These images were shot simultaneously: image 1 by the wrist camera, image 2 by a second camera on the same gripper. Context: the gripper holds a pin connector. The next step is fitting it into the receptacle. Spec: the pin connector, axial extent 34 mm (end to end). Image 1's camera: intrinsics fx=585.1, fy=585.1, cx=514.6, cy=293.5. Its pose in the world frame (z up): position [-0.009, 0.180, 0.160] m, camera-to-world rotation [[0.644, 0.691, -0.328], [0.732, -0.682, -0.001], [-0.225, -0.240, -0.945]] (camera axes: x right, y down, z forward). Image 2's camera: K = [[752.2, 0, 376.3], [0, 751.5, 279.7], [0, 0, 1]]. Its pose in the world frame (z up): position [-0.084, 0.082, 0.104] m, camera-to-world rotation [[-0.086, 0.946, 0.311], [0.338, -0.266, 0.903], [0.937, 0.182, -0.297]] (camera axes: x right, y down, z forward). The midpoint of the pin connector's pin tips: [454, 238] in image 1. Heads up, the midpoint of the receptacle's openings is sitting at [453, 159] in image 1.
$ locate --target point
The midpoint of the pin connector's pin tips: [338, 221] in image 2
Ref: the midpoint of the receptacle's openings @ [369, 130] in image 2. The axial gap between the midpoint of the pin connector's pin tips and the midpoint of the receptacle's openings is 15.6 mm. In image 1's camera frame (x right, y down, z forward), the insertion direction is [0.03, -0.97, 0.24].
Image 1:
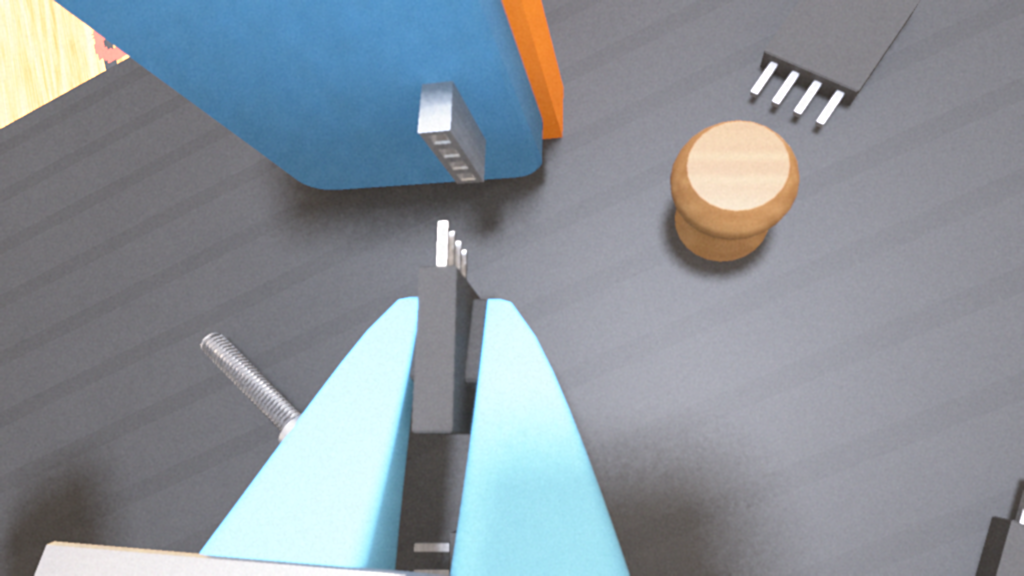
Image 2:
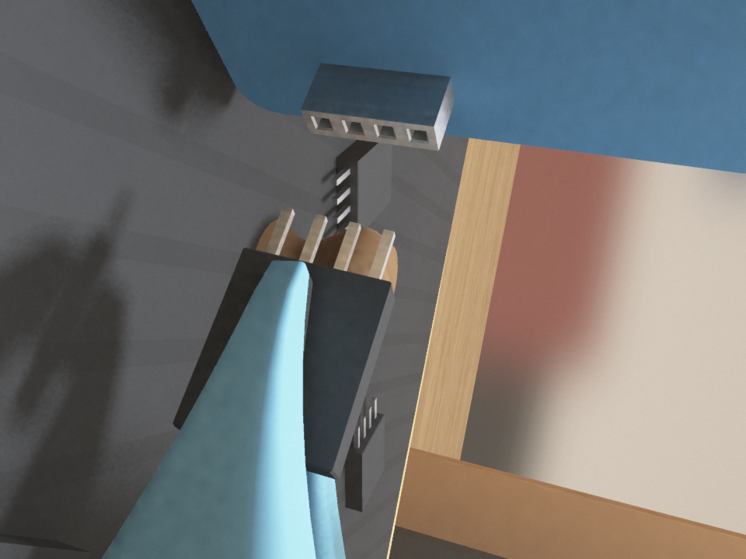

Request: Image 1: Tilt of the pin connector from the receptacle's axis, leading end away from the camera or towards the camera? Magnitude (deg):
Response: 1° away
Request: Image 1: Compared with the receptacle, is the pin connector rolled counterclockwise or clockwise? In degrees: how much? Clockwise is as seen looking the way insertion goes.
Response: 6° clockwise
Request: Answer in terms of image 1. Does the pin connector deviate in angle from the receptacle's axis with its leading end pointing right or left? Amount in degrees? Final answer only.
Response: 2° left
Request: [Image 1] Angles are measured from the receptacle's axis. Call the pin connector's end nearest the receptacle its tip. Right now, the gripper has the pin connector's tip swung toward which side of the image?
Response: Left
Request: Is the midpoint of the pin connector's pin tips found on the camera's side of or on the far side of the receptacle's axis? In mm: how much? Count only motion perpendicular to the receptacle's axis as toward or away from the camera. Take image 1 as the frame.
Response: 0.4 mm to the camera's side
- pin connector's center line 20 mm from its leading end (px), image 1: [450, 348]
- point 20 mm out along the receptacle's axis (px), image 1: [447, 262]
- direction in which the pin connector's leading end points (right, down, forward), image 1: [0.00, -0.97, 0.25]
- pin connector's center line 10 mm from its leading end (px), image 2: [316, 283]
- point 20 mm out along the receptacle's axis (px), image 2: [326, 244]
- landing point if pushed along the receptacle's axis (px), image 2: [370, 134]
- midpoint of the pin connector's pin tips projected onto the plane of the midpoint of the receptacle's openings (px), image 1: [459, 158]
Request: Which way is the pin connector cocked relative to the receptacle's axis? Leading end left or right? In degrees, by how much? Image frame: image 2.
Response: 1° left
